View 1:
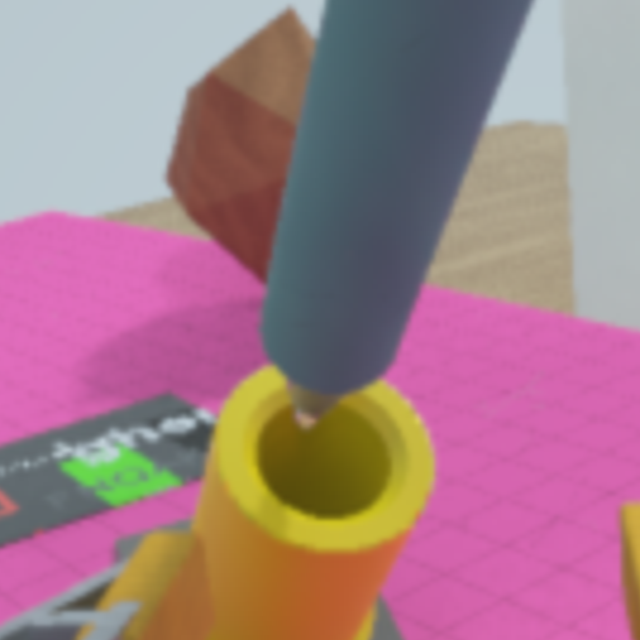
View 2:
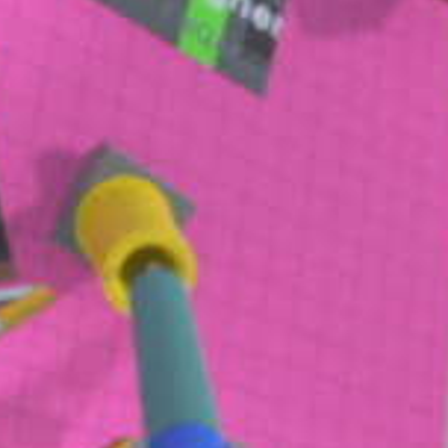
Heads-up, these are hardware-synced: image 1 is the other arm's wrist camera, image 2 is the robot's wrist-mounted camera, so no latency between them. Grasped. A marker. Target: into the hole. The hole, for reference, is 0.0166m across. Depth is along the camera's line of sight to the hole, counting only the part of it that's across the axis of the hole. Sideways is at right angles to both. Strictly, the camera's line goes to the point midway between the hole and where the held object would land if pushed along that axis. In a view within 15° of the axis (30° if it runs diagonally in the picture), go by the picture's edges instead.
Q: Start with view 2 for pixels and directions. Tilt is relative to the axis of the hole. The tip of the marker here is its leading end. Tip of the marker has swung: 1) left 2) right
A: 2
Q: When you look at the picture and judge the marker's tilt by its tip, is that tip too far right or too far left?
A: The tip is too far right.
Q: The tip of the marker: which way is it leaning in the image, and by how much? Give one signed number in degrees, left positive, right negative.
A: -7°
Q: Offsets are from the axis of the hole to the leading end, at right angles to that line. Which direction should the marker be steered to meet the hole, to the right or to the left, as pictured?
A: It should be steered to the left.
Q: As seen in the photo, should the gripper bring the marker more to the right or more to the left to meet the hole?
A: It should bring it more to the left.
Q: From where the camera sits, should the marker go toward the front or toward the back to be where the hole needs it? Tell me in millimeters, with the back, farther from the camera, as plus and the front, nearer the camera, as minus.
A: +3 mm
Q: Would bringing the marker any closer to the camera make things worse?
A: Yes
